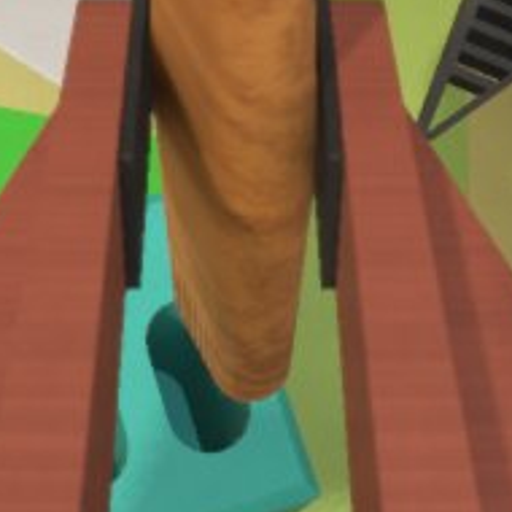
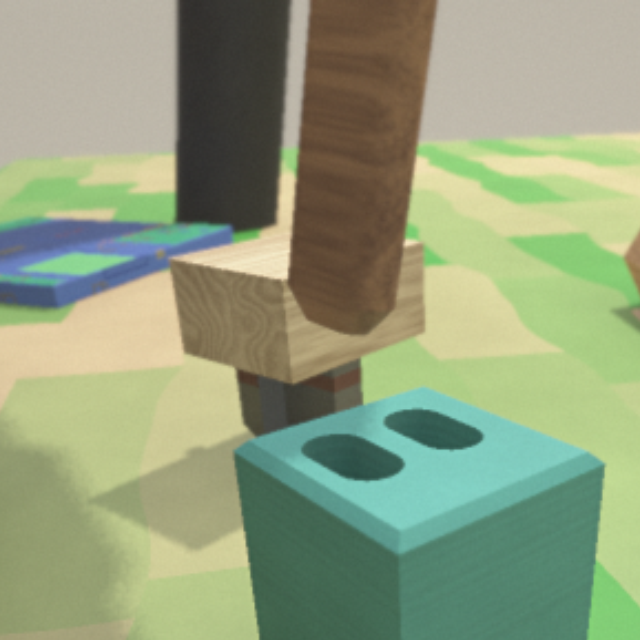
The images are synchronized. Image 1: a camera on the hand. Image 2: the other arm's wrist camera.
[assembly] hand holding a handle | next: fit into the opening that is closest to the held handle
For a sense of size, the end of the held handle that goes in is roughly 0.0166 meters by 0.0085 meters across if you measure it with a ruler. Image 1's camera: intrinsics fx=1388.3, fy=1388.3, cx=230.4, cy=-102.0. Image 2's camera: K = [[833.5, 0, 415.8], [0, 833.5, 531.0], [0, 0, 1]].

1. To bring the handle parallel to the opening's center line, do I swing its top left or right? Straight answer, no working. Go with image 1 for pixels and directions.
right
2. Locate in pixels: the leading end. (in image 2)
x=337, y=325
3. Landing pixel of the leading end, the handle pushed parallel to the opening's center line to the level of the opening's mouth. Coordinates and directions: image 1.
x=203, y=379
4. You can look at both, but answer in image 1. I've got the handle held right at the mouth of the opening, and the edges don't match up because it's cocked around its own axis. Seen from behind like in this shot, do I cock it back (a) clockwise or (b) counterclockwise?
a
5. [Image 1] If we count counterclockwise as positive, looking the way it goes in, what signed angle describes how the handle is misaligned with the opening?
9.4°
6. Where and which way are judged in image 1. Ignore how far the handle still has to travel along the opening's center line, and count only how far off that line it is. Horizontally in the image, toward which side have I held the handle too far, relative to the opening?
The right.
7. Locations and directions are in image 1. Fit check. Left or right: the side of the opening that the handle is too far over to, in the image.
Right
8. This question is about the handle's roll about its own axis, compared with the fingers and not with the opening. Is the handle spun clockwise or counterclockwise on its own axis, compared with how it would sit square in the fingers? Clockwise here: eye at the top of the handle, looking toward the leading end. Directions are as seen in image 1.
counterclockwise
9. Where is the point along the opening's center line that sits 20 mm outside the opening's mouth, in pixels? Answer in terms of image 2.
x=343, y=318
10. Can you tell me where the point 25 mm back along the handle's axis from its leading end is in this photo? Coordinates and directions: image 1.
x=231, y=258
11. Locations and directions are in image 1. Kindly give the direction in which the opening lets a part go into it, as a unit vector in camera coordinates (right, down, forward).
[-0.17, 0.53, 0.83]
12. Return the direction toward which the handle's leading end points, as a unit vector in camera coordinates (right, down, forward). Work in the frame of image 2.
[-0.15, 0.88, 0.45]
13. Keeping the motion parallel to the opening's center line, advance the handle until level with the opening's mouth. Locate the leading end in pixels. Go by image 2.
x=345, y=455
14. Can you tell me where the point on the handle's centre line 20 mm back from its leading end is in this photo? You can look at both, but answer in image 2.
x=354, y=163
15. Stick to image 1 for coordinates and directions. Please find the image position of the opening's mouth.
x=197, y=373
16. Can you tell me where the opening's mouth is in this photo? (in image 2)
x=351, y=456
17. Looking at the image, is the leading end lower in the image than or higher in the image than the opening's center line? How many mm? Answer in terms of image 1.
1 mm lower
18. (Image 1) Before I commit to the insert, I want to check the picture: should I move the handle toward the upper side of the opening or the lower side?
Move it toward the upper side in the picture.
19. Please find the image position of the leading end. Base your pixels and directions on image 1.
x=231, y=336
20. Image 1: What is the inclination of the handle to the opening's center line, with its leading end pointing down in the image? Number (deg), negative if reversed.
0.9
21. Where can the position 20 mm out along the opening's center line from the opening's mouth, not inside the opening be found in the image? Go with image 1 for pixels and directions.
x=226, y=327
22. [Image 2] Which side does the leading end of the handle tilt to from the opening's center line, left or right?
left
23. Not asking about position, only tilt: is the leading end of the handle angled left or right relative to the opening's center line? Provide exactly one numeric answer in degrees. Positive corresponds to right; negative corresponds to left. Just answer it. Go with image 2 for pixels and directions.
-9.9
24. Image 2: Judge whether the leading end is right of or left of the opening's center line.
left
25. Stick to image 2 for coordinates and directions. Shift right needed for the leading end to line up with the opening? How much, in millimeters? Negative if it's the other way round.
1
